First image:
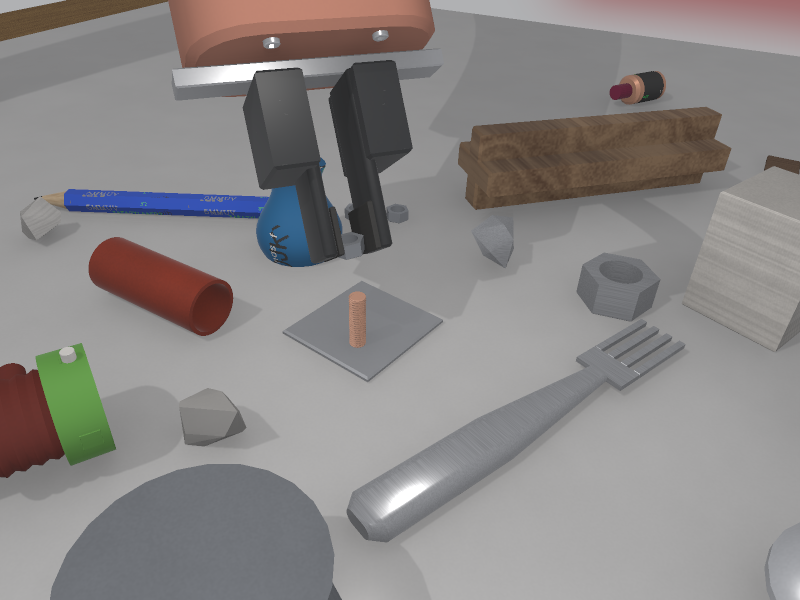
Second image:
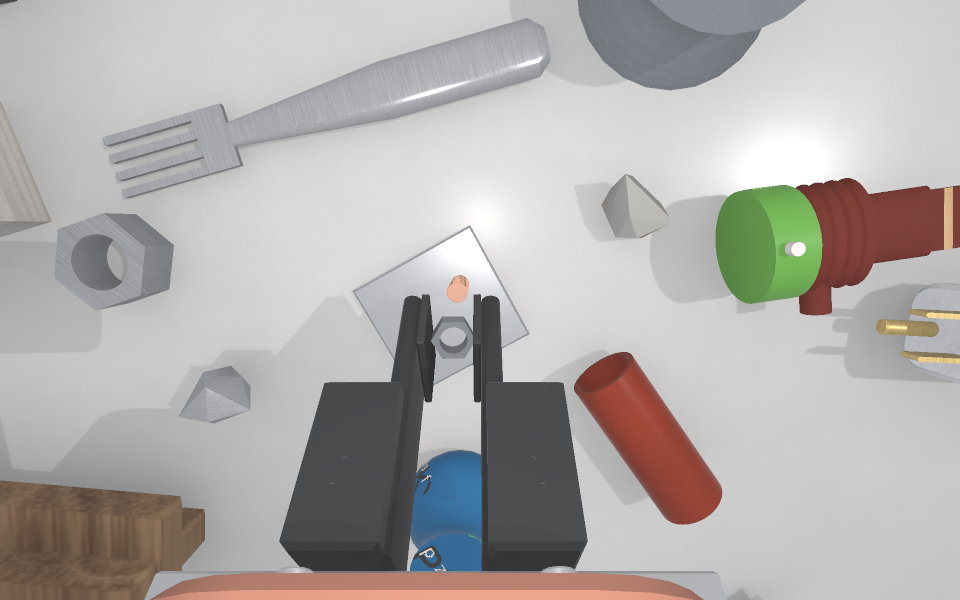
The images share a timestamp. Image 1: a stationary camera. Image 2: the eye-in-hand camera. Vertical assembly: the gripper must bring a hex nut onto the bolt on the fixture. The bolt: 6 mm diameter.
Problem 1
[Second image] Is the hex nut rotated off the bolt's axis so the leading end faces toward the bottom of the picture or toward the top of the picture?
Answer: up

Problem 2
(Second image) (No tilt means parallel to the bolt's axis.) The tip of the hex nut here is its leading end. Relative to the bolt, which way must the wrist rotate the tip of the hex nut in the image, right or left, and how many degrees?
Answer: Right, 5 degrees

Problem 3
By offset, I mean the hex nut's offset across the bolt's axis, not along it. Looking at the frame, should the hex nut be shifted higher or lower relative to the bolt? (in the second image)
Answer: Higher

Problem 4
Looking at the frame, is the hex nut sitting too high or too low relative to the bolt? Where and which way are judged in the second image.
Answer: Too low
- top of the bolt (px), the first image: [357, 296]
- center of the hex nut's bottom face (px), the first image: [349, 252]
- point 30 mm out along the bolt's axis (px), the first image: [357, 216]
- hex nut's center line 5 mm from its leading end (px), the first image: [347, 239]
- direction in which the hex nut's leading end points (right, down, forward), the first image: [0.09, 0.85, 0.51]
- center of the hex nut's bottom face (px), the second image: [452, 333]
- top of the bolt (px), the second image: [457, 292]
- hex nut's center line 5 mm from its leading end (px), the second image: [453, 340]
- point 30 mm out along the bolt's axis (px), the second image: [450, 311]
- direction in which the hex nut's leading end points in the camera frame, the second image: [-0.09, -0.26, 0.96]
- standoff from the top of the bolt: 12 mm
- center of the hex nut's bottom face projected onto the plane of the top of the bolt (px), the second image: [455, 324]
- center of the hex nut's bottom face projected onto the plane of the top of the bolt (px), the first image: [350, 281]
